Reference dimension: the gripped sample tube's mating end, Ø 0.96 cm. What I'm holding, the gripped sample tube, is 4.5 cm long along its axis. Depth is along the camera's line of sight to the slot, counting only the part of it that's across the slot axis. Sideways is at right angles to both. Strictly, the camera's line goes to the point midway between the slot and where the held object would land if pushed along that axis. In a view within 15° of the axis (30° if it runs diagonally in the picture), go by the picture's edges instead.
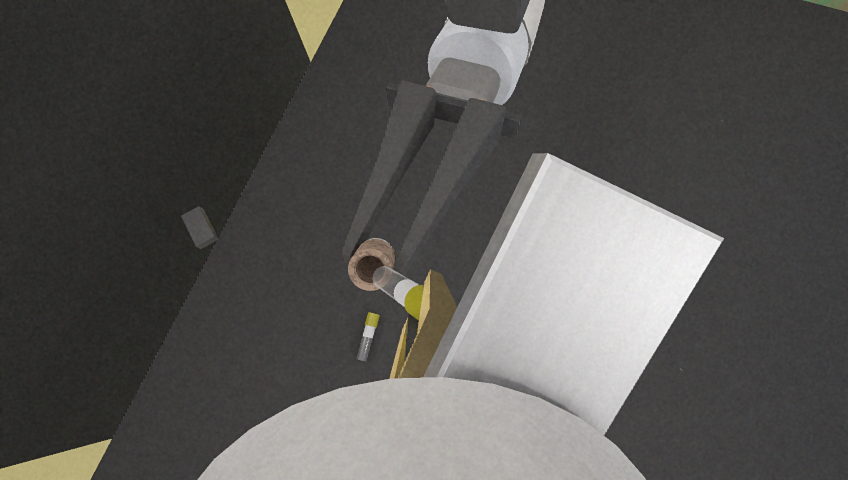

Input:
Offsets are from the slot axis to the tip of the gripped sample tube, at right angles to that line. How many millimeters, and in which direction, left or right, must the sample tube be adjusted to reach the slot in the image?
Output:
5.9 mm, left

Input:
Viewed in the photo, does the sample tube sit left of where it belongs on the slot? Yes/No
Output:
No

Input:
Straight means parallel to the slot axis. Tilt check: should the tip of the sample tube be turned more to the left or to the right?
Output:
right

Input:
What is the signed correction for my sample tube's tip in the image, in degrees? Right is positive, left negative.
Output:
27°

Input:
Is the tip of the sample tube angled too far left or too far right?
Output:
Too far left
